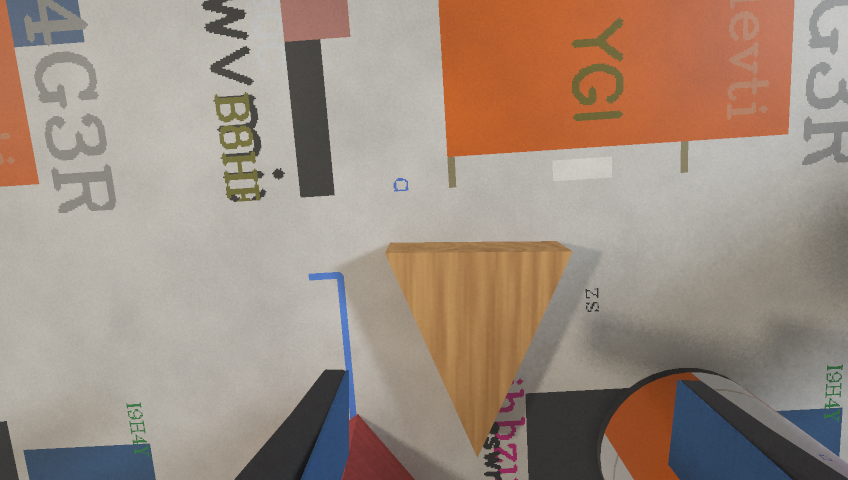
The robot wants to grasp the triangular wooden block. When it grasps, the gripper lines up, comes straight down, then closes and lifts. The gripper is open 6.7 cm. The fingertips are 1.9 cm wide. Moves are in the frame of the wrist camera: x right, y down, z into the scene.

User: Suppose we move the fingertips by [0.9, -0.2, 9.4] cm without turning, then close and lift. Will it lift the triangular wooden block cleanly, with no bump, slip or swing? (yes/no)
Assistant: yes

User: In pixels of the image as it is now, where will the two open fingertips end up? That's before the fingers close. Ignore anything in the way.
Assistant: [407, 325] and [576, 330]

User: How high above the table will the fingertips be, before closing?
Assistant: 1.5 cm

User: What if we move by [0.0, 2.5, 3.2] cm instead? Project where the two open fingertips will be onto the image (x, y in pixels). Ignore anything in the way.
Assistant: [366, 465] and [614, 473]

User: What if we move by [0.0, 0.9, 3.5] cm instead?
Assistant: [367, 400] and [610, 408]

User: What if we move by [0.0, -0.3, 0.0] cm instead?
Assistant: [348, 398] and [672, 408]

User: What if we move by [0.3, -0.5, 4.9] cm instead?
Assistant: [383, 340] and [603, 346]

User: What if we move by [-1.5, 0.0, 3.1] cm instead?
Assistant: [312, 372] and [559, 380]

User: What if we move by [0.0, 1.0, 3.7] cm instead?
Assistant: [368, 401] and [606, 409]
